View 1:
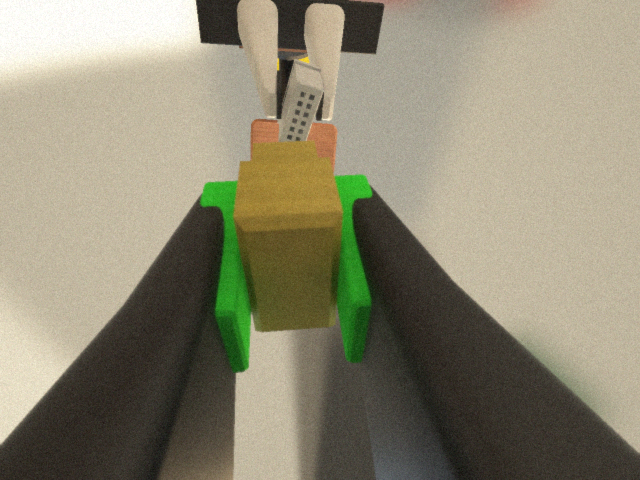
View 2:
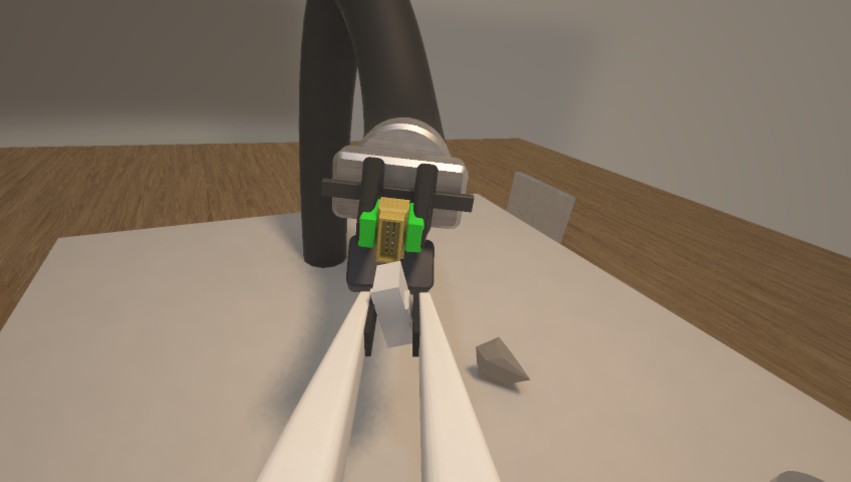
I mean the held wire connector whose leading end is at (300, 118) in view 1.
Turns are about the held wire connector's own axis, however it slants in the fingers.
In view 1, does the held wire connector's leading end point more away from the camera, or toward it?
Toward
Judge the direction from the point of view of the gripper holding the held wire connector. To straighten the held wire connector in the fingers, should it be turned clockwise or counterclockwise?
Clockwise
